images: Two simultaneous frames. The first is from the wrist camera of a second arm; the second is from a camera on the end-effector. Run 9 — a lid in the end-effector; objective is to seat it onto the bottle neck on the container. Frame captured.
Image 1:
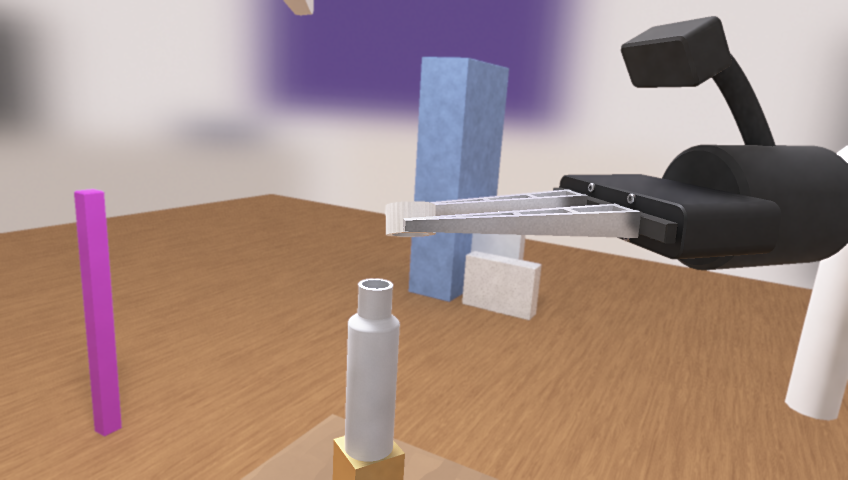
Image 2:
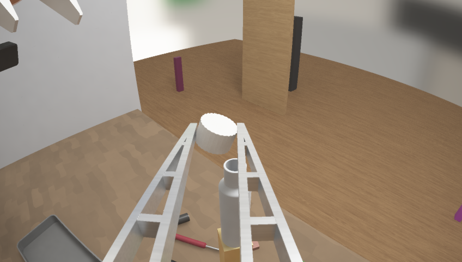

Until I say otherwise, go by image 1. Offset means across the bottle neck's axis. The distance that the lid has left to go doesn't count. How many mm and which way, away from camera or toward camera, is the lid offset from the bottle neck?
10 mm toward the camera.

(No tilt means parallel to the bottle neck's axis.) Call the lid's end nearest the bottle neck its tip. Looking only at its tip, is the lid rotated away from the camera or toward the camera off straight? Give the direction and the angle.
Toward the camera, 19°
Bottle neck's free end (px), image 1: (375, 284)
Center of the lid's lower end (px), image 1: (411, 234)
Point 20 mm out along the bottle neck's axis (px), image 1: (377, 244)
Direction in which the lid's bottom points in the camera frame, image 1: [0.02, 1.00, -0.10]
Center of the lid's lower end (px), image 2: (212, 142)
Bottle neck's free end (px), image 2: (235, 165)
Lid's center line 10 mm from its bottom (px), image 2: (217, 128)
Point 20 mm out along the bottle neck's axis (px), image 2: (235, 141)
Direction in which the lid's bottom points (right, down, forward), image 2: [-0.33, 0.79, 0.51]
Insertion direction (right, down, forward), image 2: [0.00, 0.85, 0.53]
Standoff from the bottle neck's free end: 28 mm
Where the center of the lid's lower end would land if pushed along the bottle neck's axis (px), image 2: (214, 176)
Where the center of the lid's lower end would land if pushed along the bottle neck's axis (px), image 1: (407, 292)
